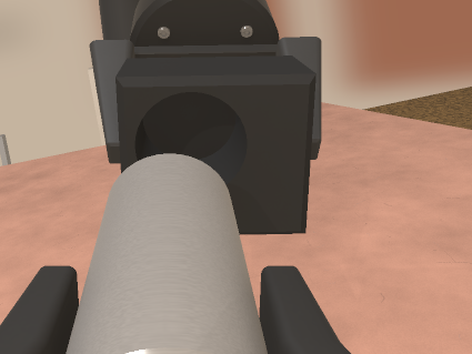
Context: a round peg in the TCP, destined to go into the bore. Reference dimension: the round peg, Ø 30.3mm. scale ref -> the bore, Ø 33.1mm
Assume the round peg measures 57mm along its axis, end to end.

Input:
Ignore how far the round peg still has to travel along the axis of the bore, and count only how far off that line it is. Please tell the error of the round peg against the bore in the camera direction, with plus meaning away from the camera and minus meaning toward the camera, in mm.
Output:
+6 mm
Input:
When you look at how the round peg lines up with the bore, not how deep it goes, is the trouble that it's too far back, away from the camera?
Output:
Yes
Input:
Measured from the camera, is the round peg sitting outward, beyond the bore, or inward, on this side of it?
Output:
Outward
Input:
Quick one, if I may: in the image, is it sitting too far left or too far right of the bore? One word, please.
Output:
left
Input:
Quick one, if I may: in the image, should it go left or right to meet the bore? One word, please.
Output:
right
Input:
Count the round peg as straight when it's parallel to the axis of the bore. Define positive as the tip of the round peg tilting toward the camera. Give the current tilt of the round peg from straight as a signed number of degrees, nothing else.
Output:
2
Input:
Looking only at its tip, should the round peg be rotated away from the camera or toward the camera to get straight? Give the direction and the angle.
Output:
Away from the camera, 2°
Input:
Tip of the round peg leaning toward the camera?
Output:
Yes
